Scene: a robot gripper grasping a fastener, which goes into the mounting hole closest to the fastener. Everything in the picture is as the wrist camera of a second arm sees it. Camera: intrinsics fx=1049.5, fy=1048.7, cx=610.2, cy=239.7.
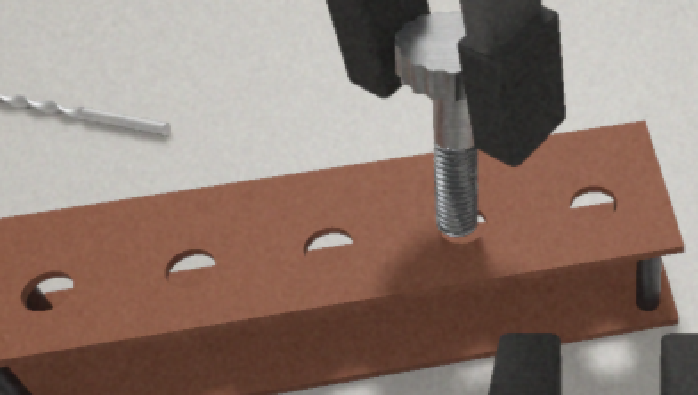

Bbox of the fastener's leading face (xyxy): [436, 211, 477, 237]
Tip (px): [457, 224]
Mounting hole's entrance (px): [462, 224]
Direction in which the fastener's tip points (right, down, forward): [-0.08, 0.74, 0.67]
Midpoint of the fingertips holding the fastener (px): [456, 99]
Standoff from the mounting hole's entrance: 2 mm
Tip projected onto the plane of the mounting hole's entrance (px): [458, 230]
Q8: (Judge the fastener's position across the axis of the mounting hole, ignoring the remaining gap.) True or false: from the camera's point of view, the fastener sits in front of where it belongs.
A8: True
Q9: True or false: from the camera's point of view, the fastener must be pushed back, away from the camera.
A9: True
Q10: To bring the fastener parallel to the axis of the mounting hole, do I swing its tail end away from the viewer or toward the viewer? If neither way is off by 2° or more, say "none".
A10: Toward
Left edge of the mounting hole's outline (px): [439, 229]
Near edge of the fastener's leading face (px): [460, 237]
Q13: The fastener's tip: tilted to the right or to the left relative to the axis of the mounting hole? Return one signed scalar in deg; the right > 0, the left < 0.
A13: -8
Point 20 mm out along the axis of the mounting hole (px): [449, 152]
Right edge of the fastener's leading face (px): [477, 222]
